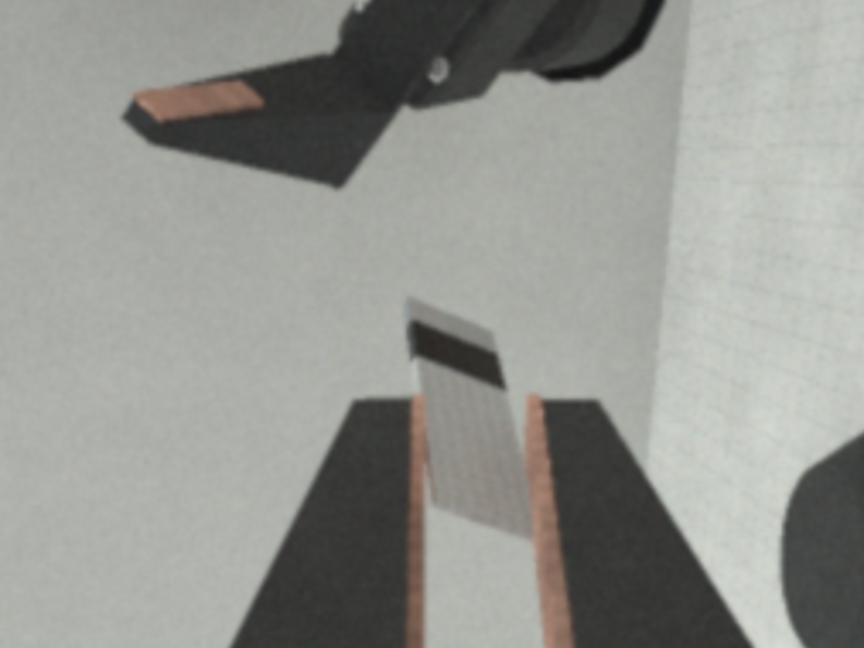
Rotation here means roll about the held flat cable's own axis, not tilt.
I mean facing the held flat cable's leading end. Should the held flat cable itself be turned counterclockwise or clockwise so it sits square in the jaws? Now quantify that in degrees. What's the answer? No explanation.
26 degrees clockwise

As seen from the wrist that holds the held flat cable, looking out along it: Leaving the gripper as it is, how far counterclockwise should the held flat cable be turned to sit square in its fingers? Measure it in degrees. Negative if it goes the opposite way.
26

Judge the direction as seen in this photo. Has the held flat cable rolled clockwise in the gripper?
Yes
